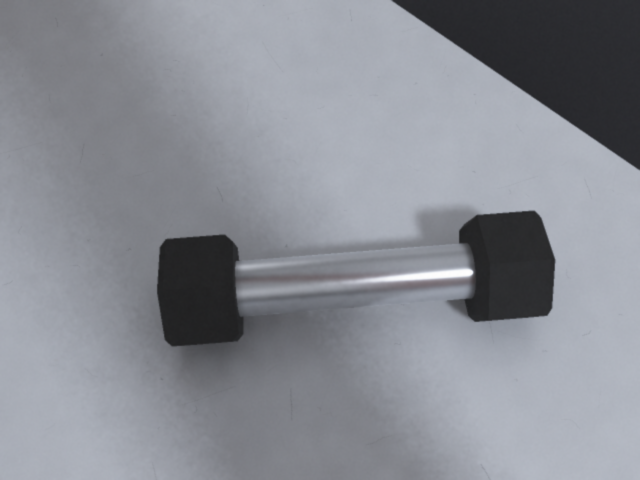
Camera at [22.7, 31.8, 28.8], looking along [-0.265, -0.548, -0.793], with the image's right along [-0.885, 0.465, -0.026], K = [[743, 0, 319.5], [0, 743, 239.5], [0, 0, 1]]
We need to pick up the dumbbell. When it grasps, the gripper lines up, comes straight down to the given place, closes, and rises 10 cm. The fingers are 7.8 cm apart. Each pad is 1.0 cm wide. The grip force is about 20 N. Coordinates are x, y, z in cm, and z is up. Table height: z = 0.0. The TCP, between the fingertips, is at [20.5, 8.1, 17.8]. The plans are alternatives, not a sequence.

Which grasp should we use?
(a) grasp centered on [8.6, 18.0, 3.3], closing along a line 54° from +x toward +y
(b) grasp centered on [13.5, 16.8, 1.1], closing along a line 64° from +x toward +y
(b)

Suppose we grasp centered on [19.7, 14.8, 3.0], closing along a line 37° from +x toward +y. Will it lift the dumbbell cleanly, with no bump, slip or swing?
No.

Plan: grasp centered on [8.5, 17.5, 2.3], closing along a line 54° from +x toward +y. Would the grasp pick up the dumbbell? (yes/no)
no

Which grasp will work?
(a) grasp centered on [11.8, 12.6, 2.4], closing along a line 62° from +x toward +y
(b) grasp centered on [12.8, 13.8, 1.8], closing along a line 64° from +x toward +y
(b)
